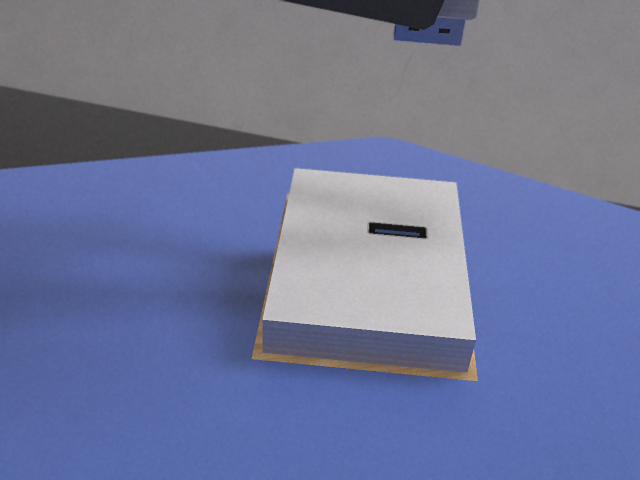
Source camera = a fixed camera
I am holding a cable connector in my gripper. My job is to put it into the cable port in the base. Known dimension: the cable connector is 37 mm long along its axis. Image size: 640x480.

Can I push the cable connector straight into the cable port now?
Yes. It's lined up and straight, so slide it straight in.
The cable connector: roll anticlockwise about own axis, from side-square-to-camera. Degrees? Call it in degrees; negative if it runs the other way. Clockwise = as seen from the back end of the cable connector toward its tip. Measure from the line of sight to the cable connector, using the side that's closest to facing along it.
5.3
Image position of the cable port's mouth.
(397, 230)
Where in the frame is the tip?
(426, 40)
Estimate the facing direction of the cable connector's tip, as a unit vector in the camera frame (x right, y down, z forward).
[-0.05, 0.79, 0.61]
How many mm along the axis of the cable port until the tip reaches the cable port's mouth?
61 mm
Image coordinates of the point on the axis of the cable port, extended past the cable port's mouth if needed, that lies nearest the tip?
(425, 40)
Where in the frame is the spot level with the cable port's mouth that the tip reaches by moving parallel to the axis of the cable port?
(398, 230)
